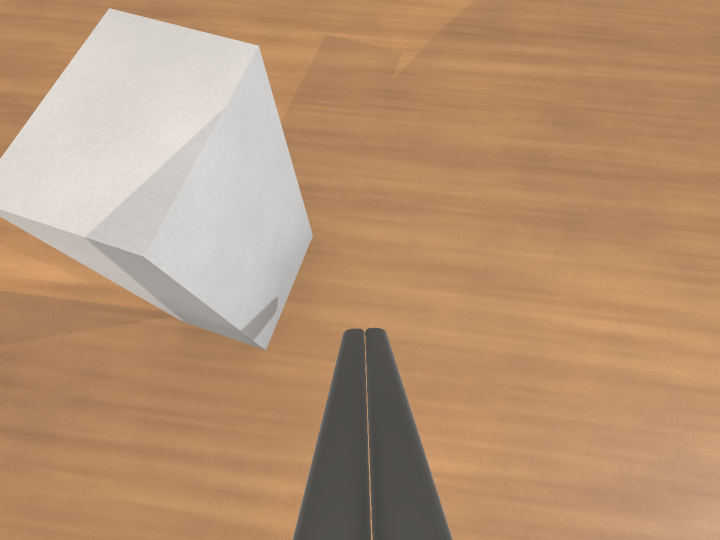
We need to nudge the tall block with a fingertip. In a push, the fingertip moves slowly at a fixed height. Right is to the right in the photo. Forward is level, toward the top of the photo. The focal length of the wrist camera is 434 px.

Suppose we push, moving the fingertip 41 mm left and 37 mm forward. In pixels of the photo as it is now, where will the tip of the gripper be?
[234, 219]

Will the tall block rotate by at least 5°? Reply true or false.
true
